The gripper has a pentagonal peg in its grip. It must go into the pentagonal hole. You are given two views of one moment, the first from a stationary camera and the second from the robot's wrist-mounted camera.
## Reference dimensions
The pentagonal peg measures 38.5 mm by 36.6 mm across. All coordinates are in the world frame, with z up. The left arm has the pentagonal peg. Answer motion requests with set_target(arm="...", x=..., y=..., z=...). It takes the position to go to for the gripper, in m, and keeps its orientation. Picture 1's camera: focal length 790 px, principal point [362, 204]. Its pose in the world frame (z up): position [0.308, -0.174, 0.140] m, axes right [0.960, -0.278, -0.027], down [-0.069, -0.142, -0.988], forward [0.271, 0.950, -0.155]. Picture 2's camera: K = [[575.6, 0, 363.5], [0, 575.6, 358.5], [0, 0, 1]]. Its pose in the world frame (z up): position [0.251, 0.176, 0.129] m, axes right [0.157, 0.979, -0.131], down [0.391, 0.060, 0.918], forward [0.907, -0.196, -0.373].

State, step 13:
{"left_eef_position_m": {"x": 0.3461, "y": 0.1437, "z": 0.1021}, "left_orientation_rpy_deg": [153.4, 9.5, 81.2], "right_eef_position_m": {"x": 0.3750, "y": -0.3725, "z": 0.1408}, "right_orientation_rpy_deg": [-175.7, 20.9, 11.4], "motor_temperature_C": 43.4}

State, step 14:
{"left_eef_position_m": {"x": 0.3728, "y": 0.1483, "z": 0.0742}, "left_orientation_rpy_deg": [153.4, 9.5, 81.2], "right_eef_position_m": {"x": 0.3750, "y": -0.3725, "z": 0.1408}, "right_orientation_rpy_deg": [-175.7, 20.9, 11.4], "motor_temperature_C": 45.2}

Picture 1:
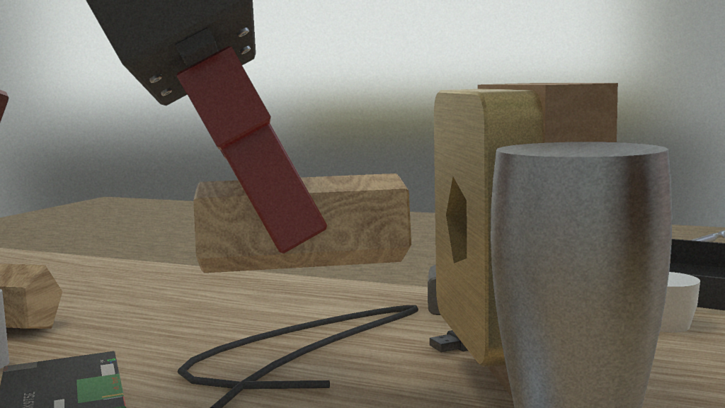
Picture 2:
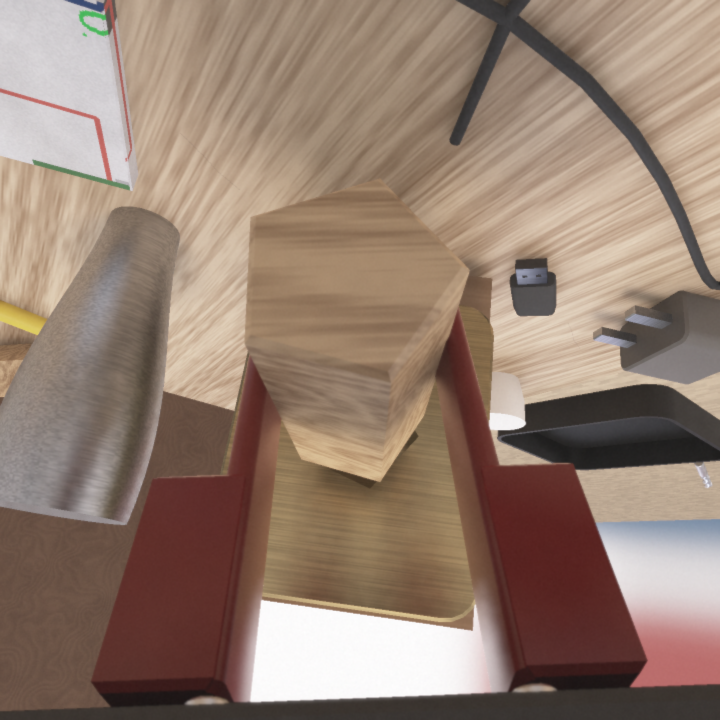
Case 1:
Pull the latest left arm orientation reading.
[153.4, 9.5, 81.2]

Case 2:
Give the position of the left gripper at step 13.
{"x": 0.3461, "y": 0.1437, "z": 0.1021}
